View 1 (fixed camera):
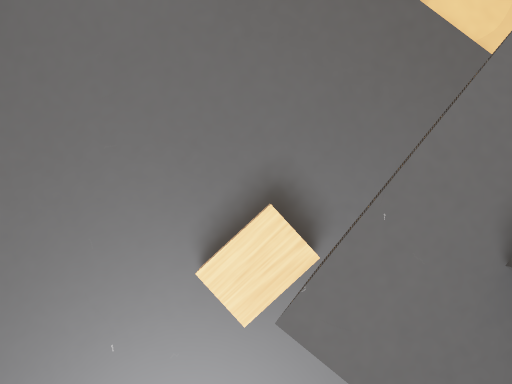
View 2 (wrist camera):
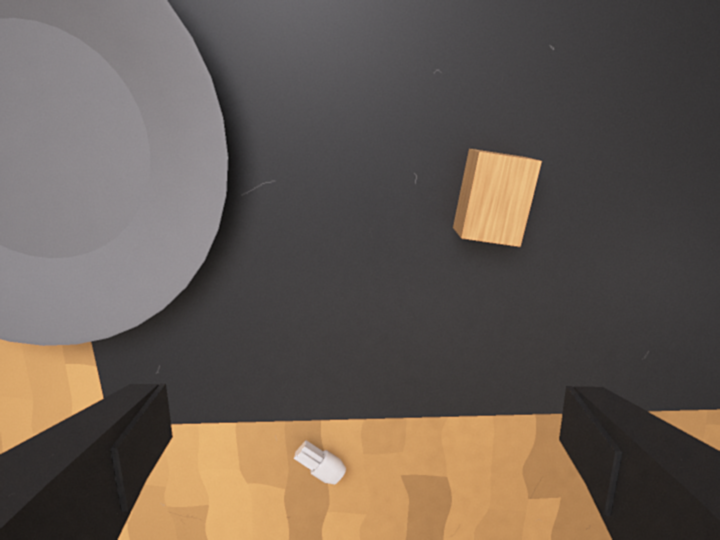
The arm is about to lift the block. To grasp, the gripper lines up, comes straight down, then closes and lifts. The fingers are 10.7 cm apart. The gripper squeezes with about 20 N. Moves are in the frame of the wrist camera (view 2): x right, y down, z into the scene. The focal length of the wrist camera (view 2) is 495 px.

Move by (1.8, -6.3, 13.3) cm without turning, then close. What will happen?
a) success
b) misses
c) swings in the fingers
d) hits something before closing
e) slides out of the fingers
d
